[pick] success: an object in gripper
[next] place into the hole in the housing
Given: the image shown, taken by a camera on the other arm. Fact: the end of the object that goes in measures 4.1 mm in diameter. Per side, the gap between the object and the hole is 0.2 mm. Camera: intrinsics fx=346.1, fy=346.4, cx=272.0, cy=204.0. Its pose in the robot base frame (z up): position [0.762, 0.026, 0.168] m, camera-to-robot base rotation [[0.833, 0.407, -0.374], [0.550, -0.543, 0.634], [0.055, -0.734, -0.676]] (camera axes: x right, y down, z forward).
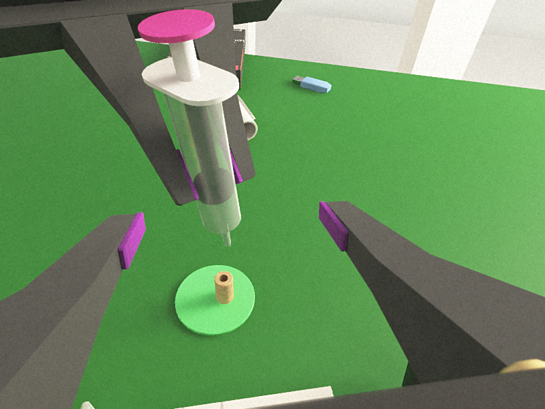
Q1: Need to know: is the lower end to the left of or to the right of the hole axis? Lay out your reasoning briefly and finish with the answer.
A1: Lower end at (227, 244), hole at (223, 278)
Gap along the axis ≈ 25.2 mm
Pushed straight in, it lands at (229, 276)
Its miss has a component of 5.8 px right
Scale that way ≈ 1.97 px/mm
Offset = 5.8 / 1.97 = 2.9 mm
Answer: Right
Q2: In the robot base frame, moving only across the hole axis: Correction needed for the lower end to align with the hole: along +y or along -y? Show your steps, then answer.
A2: Move right ≈ -3.0 mm, along [0.75, 0.67, 0.00]
Move to the far side ≈ -0.9 mm, along [-0.67, 0.75, 0.00]
y: -3.0 × 0.67 + -0.9 × 0.75 = -2.7 mm
Answer: -y
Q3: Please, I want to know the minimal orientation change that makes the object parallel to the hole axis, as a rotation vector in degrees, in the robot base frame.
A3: [-6, 3, 0]
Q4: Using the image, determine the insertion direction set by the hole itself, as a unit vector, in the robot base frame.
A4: [0.00, 0.00, -1.00]
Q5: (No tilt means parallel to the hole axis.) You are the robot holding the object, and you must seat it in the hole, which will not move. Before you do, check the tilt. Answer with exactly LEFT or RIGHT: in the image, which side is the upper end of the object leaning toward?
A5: LEFT
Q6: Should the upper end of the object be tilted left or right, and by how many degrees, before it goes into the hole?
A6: Right, 6 degrees
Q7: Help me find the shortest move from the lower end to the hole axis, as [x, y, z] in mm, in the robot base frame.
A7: [-1.6, -2.6, 0.0]
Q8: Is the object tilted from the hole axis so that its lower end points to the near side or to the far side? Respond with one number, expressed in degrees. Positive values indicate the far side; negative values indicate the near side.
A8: +3
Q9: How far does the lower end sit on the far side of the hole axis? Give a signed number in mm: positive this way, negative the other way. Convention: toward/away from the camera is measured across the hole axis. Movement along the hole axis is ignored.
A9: +0.9
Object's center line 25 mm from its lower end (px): (219, 207)
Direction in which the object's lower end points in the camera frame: [0.05, 0.69, 0.72]
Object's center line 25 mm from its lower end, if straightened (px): (225, 204)
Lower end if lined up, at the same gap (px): (221, 246)
